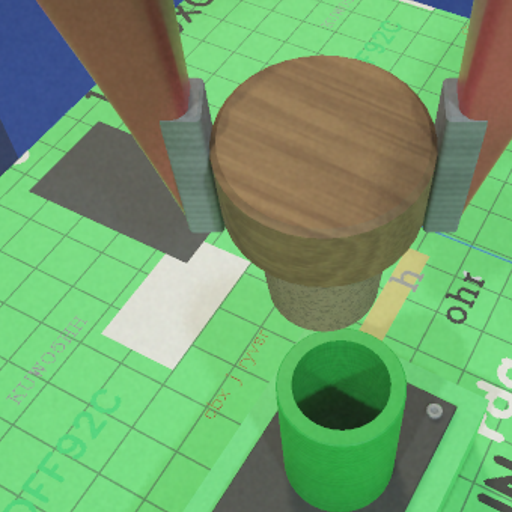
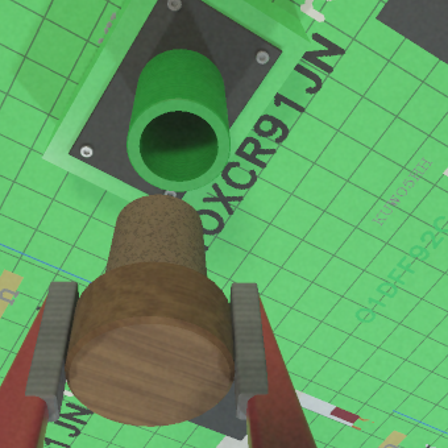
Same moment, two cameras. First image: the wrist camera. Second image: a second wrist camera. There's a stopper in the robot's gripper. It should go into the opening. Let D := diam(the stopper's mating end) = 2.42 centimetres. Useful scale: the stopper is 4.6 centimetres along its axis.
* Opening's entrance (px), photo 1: (341, 383)
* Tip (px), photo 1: (323, 280)
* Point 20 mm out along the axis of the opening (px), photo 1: (342, 343)
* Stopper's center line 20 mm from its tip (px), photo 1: (323, 228)
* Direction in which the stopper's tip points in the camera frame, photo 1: [0.00, 0.48, 0.88]
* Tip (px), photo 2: (159, 229)
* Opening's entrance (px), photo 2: (179, 147)
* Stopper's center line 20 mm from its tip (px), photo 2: (156, 285)
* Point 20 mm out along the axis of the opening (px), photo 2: (177, 177)
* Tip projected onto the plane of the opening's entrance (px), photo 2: (165, 149)
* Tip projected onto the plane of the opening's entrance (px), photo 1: (324, 386)
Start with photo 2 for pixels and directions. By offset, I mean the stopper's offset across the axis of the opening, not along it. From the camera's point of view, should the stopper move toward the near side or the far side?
Toward the near side.
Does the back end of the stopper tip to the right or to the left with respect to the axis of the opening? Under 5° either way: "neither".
neither
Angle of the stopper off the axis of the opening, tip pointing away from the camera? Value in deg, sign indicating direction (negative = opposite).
-7
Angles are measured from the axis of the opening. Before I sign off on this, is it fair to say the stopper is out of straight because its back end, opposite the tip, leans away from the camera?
Yes
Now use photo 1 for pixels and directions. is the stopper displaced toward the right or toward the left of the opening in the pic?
toward the left
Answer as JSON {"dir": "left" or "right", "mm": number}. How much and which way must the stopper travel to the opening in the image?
{"dir": "right", "mm": 4.2}
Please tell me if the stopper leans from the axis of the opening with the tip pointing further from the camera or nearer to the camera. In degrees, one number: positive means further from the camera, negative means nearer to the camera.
7
